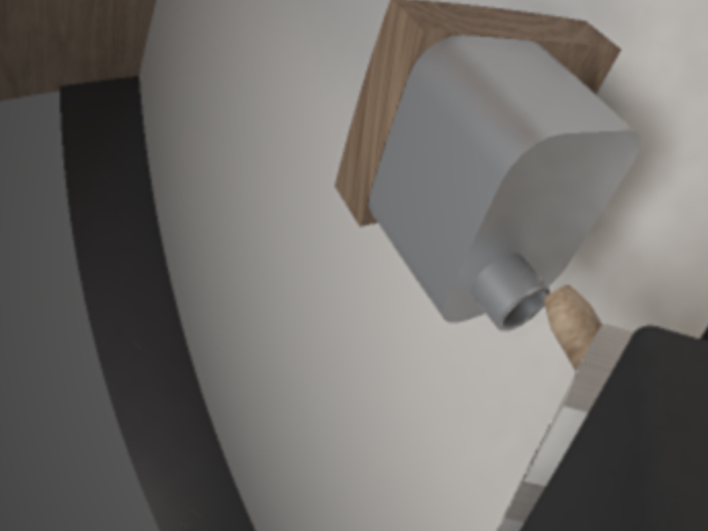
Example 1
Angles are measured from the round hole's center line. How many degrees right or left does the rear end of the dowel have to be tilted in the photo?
9° right.
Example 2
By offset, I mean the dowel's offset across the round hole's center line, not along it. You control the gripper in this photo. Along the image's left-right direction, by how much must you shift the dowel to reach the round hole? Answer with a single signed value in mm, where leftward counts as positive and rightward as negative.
+8.6 mm
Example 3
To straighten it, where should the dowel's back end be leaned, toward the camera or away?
It should be leaned toward the camera.
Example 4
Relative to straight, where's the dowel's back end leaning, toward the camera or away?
It's leaning away from the camera.
